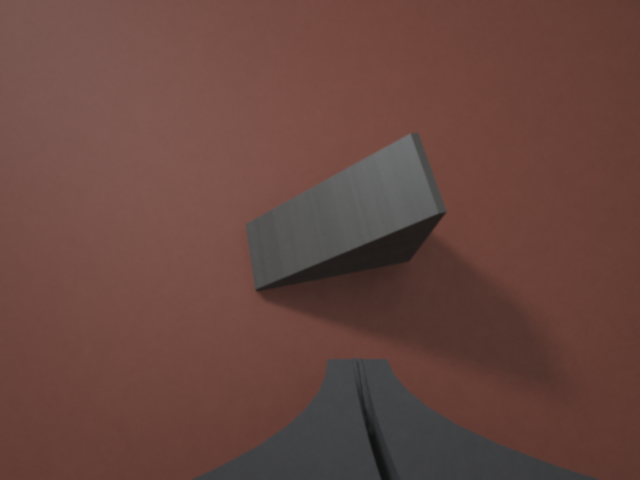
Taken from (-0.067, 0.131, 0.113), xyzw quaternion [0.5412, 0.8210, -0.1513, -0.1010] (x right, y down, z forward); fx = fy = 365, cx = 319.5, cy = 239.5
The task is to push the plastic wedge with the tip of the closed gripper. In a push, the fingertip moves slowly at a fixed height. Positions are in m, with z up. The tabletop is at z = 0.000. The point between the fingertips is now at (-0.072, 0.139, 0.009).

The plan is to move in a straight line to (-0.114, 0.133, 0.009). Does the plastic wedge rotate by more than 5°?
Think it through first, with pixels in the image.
The push goes from (356, 372) to (385, 232).
In the image, it goes mostly up.
The center of mass is at (350, 224). Projected to the push's height, it's at (349, 229).
The push's line passes right of the center of mass.
Pushing up, right of the center of mass, turns it counterclockwise.
Answer: Yes.
